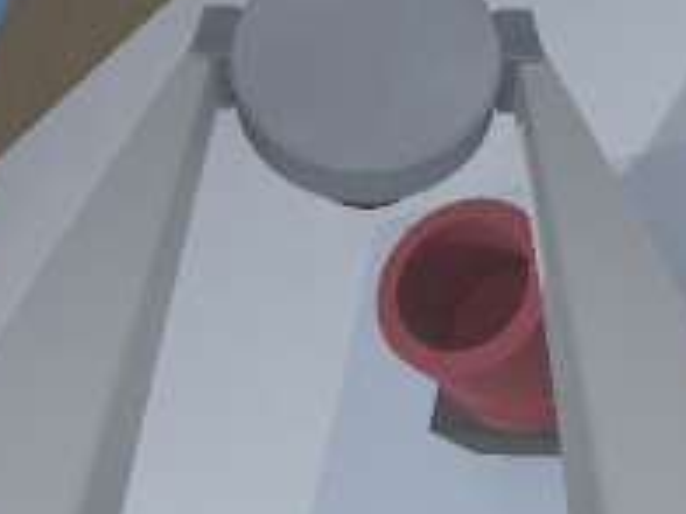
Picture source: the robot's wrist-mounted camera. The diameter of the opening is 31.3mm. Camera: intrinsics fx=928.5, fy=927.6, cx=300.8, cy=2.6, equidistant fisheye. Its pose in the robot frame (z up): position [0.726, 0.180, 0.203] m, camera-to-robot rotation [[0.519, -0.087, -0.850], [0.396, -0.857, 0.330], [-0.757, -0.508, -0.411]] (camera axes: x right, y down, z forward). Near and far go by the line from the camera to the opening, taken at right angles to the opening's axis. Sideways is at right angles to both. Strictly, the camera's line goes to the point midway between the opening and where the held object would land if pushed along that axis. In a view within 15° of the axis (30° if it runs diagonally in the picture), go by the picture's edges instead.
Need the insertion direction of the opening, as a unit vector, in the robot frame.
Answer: [-0.31, -0.09, -0.95]
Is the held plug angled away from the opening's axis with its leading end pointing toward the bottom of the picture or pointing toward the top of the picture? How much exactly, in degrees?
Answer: 20° down
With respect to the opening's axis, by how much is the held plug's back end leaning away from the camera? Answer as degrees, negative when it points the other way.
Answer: -20
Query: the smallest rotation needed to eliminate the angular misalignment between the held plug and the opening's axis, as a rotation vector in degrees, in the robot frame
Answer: [11, -26, -1]
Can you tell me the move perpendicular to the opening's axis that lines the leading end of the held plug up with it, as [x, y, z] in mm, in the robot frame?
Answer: [3.5, -8.5, -0.4]
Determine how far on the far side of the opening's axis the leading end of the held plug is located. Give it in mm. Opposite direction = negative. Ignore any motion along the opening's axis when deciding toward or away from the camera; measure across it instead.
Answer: +6.5
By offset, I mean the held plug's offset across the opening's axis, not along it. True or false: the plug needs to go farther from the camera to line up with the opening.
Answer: False
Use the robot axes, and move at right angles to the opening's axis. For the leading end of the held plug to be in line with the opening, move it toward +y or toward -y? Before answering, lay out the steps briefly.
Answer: Move toward the bottom of the picture ≈ 6.4 mm, along [-0.35, -0.92, 0.20]
Move further from the camera ≈ -6.5 mm, along [-0.88, 0.39, 0.25]
y: 6.4 × -0.92 + -6.5 × 0.39 = -8.4 mm
Final answer: -y
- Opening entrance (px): (460, 283)
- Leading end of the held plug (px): (366, 150)
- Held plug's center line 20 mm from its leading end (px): (365, 89)
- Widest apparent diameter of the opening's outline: 145 px
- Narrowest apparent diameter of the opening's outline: 120 px
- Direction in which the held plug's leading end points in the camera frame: [0.06, 0.63, 0.77]
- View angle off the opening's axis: 32°
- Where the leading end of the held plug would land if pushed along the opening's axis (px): (463, 245)
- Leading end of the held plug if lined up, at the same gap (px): (361, 194)
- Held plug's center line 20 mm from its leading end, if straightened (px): (310, 94)
